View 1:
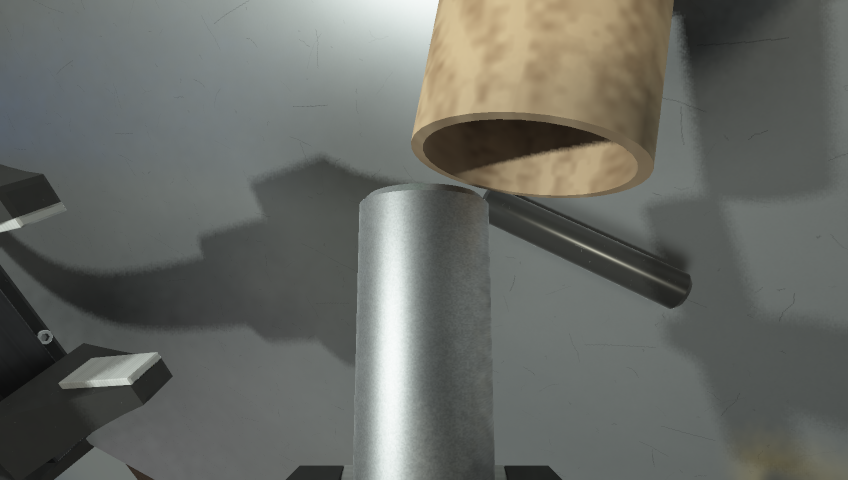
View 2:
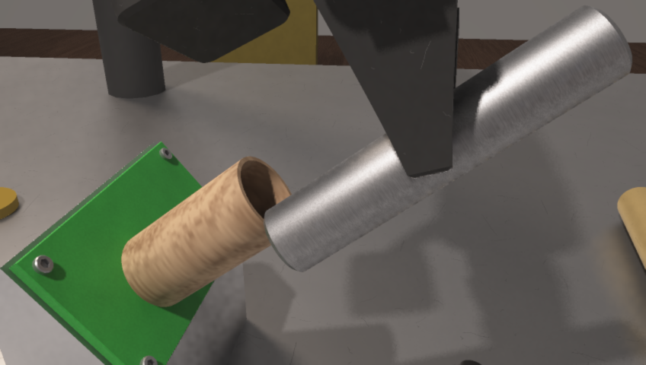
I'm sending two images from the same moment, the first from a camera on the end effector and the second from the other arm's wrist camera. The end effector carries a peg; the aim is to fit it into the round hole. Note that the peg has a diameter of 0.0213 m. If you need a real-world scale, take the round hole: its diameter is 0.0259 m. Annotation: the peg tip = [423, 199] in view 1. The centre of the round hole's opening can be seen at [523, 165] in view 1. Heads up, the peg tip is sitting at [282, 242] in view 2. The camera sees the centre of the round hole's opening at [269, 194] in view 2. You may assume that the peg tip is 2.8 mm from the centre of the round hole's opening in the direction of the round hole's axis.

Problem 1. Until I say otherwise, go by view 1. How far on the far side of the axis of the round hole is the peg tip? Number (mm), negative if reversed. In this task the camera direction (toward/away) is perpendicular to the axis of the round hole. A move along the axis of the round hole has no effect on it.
16.1
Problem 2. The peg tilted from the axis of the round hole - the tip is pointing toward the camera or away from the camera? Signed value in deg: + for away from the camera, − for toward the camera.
1
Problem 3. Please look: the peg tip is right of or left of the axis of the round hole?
Left
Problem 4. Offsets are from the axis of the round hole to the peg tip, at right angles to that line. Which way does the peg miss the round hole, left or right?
left
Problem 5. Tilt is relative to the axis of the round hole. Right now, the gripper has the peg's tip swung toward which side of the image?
Left
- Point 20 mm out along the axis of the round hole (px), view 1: [497, 323]
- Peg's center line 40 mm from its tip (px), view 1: [423, 454]
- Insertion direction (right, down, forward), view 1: [0.18, -0.98, 0.12]
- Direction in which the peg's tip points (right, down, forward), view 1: [0.00, -0.99, 0.15]
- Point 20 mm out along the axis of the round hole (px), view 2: [316, 162]
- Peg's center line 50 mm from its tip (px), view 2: [427, 151]
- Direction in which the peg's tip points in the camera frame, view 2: [-0.82, 0.53, 0.21]
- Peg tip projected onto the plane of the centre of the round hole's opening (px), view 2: [275, 247]
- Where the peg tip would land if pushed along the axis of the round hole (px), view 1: [427, 183]
